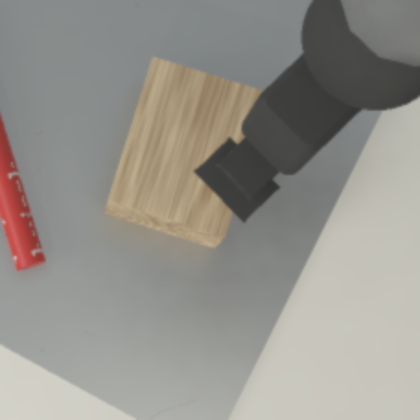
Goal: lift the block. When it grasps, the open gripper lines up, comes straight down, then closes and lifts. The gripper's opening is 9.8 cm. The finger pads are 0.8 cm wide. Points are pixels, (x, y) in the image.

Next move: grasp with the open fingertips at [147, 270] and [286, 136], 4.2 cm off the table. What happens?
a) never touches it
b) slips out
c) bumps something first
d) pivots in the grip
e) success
b
